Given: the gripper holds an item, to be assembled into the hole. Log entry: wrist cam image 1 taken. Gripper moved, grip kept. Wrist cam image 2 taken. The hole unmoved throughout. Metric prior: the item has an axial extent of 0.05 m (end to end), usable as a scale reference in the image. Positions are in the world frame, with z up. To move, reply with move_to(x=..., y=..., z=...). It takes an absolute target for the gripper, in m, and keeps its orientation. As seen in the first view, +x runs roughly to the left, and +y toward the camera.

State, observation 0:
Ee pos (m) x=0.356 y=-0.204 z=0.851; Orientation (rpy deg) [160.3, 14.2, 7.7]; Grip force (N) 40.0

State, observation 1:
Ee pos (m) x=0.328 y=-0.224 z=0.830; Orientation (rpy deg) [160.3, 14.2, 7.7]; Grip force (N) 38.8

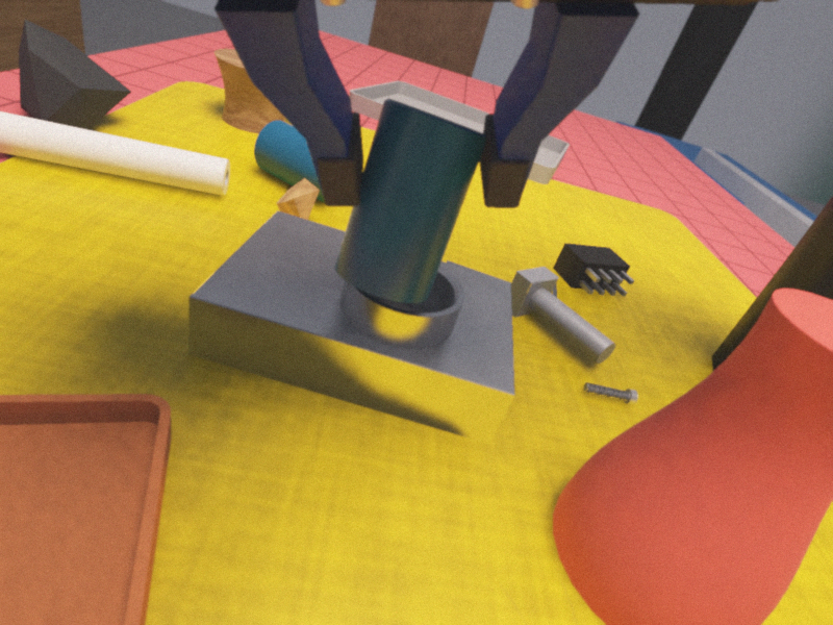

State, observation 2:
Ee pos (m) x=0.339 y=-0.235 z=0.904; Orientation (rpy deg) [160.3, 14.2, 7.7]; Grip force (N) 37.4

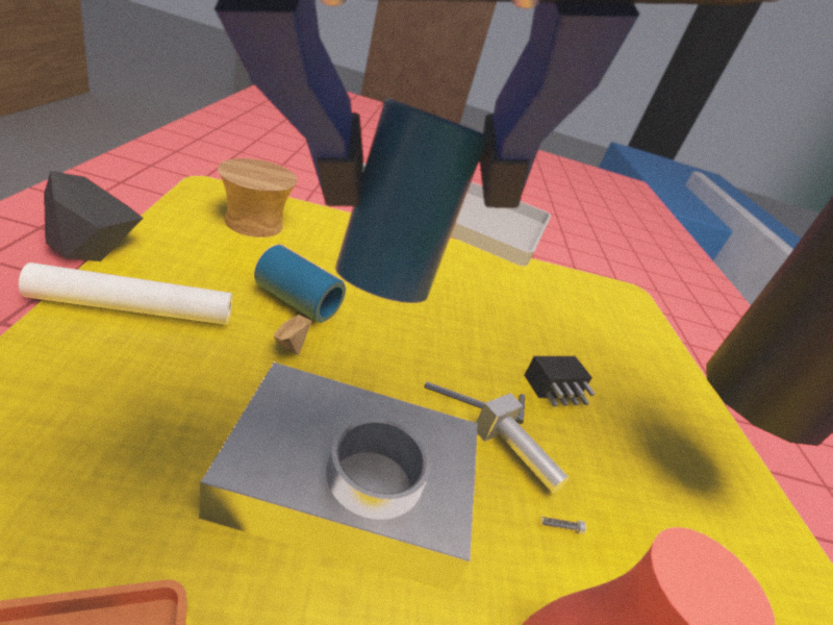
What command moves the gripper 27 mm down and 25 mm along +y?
move_to(x=0.339, y=-0.210, z=0.877)
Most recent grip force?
37.4 N
